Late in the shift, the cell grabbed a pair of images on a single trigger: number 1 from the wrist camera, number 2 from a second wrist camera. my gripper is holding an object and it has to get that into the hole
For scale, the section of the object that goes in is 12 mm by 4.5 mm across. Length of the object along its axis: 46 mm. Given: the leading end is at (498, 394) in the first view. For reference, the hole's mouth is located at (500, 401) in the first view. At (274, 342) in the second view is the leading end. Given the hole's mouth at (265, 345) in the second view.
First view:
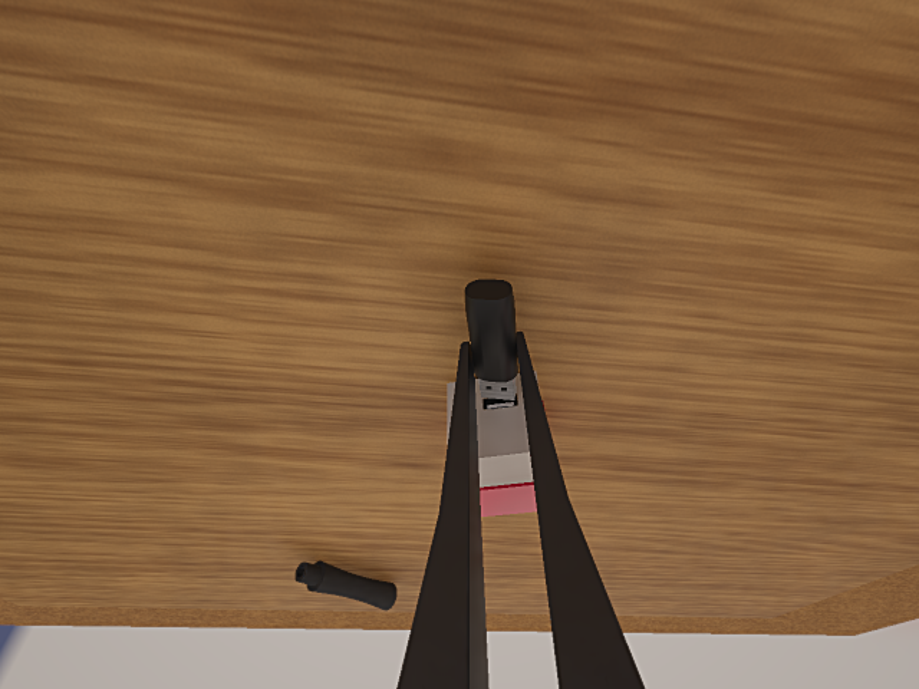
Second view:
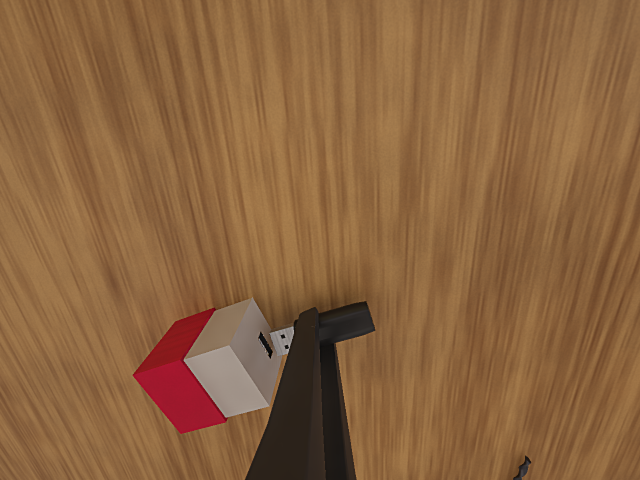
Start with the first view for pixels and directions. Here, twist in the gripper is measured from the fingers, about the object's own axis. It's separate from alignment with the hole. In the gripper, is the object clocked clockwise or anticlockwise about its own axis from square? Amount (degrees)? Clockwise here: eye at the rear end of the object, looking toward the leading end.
Clockwise, 13°

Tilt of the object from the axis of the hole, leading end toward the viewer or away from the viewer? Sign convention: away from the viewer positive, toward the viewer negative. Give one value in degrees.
-4

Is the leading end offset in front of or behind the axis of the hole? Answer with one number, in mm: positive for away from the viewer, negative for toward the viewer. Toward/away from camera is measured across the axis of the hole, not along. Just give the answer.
0.0

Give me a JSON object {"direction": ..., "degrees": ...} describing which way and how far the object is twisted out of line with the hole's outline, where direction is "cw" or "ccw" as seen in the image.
{"direction": "cw", "degrees": 13}

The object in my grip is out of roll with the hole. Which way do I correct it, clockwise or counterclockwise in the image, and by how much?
Counterclockwise, by 13°.
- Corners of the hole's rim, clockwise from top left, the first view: (482, 398), (516, 394), (517, 405), (483, 409)
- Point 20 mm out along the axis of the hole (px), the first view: (491, 367)
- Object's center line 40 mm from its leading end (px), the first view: (489, 306)
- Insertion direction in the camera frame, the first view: [0.20, 0.66, 0.72]
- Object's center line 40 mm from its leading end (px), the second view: (357, 319)
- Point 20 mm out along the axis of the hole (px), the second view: (304, 333)
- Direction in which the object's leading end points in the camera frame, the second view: [-0.95, 0.30, 0.12]
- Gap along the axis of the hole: 4.6 mm
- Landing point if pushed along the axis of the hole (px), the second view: (265, 345)
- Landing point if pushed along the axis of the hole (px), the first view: (500, 401)
